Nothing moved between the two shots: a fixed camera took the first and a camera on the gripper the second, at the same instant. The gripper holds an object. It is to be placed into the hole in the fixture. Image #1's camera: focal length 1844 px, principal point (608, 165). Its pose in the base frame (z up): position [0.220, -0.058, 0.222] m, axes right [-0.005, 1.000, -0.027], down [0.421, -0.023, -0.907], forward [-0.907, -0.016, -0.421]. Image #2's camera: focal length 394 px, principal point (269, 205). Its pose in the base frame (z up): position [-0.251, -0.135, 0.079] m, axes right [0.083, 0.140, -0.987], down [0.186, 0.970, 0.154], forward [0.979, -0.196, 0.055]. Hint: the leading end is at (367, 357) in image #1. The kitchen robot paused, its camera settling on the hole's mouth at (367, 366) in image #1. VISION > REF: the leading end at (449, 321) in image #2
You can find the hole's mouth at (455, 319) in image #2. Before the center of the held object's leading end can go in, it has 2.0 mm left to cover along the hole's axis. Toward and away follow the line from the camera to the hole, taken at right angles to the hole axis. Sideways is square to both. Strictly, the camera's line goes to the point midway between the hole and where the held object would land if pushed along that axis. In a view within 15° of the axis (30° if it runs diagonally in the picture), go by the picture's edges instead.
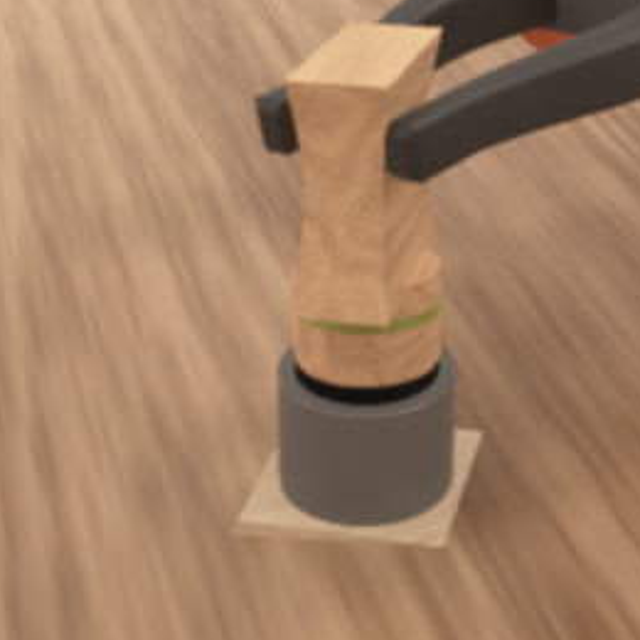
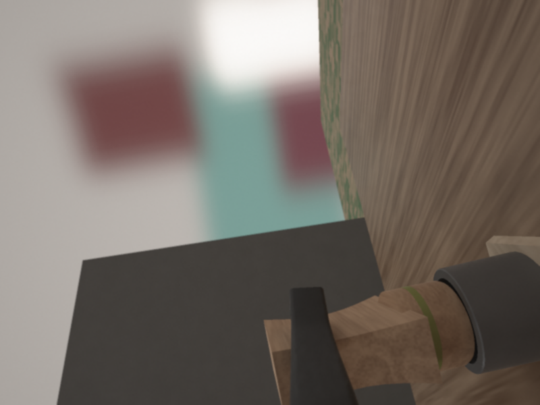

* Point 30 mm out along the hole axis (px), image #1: (367, 235)
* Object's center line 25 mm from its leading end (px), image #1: (367, 241)
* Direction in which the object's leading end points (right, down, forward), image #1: [-0.04, 0.95, 0.31]
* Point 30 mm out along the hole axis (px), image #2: (371, 338)
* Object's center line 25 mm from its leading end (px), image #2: (381, 336)
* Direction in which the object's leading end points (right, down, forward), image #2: [0.98, -0.19, 0.08]
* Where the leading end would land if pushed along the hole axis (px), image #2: (455, 319)
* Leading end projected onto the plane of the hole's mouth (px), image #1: (367, 365)
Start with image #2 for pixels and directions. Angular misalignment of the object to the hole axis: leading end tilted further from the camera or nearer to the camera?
Further
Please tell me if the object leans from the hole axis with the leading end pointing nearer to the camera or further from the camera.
Further
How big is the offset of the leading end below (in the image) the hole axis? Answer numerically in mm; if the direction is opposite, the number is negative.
0
